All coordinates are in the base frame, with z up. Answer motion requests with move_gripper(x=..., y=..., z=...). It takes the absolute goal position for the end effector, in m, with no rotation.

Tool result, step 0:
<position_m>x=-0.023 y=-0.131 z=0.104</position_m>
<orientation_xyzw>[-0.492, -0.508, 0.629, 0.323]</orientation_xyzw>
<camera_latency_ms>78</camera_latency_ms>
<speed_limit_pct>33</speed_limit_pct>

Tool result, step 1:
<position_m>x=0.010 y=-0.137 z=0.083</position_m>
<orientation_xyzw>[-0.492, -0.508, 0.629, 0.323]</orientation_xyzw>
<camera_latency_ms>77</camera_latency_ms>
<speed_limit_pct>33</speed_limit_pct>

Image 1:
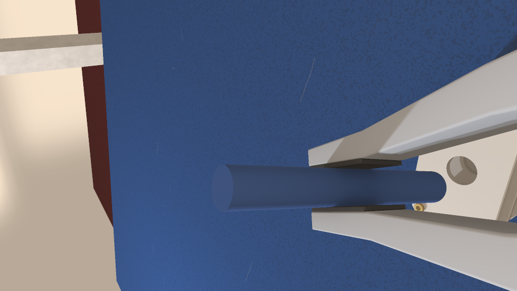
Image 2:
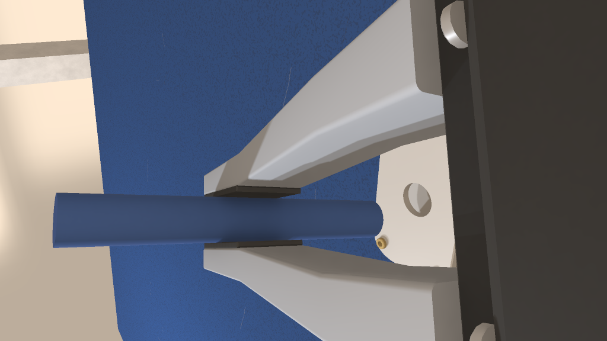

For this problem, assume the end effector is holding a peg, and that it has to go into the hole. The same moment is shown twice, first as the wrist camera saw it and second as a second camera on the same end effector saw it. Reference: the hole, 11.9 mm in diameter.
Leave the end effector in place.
move_gripper(x=0.010, y=-0.137, z=0.083)
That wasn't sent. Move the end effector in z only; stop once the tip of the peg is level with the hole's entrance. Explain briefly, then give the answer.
Now at x=0.010 y=-0.137 z=0.083
Move by x=0.000 y=0.000 z=-0.022
x: 0.010 + 0.000 = 0.010
y: -0.137 + 0.000 = -0.137
z: 0.083 - 0.022 = 0.061
Answer: move_gripper(x=0.010, y=-0.137, z=0.061)
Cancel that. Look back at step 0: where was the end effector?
x=-0.023 y=-0.131 z=0.104
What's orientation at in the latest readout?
[-0.492, -0.508, 0.629, 0.323]
